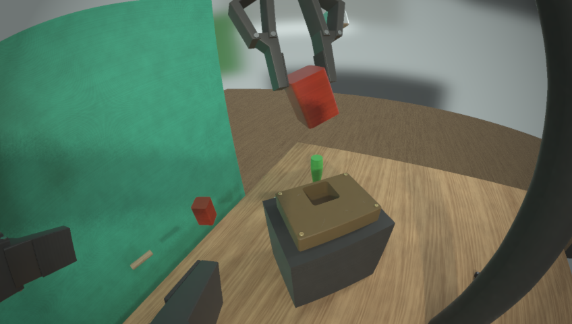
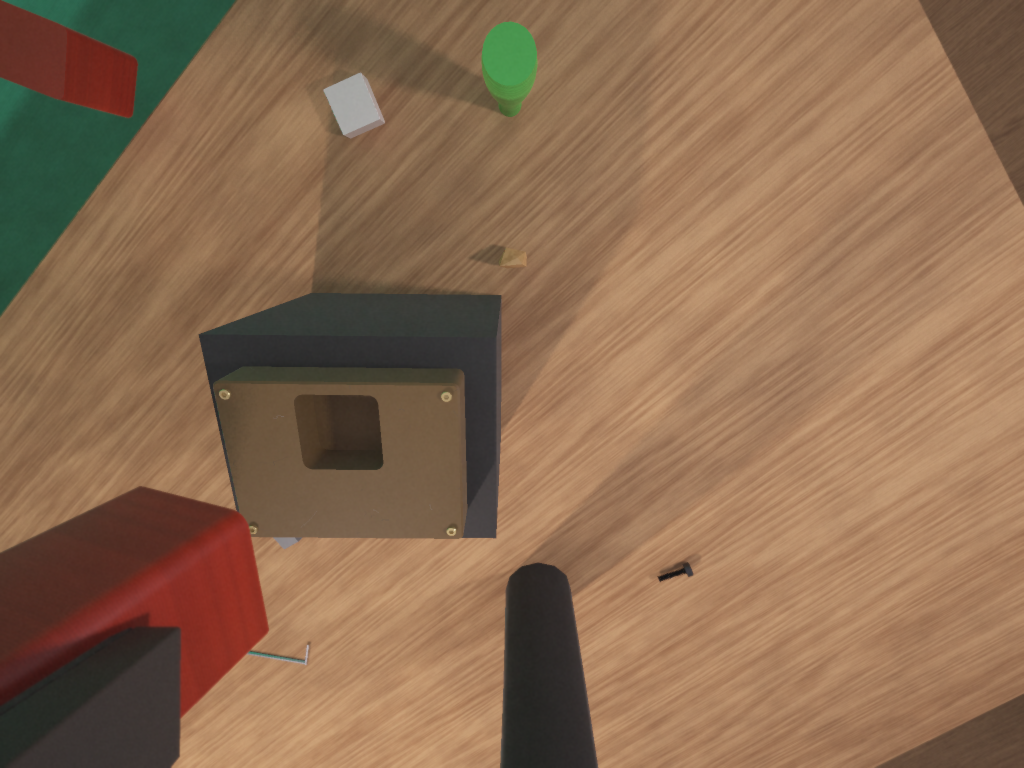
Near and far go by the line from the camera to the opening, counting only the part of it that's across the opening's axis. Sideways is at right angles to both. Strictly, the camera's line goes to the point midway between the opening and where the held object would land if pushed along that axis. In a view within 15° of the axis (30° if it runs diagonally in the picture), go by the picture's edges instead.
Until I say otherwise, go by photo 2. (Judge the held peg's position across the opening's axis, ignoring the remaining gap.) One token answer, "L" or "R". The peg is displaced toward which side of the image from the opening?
L
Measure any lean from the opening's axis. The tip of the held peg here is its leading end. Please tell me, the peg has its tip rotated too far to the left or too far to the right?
Too far to the right.
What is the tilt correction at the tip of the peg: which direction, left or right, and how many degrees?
Left, 15°
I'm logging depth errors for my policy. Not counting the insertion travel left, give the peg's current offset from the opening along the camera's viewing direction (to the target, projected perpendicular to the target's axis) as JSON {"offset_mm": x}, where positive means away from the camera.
{"offset_mm": -8}
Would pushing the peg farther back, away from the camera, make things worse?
No
